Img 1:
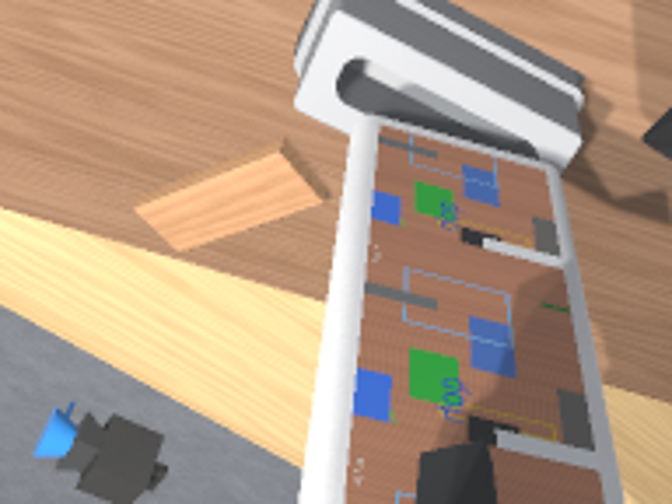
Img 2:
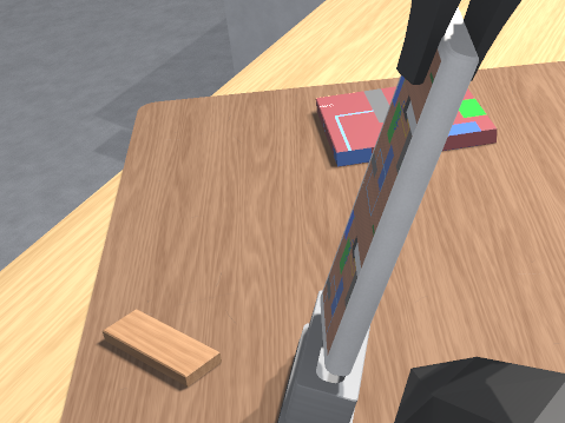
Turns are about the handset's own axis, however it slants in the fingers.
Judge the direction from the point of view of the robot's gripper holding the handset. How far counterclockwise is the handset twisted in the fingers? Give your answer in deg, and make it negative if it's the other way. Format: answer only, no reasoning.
-31.6
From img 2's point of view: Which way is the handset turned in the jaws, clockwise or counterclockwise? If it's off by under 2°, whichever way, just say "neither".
clockwise
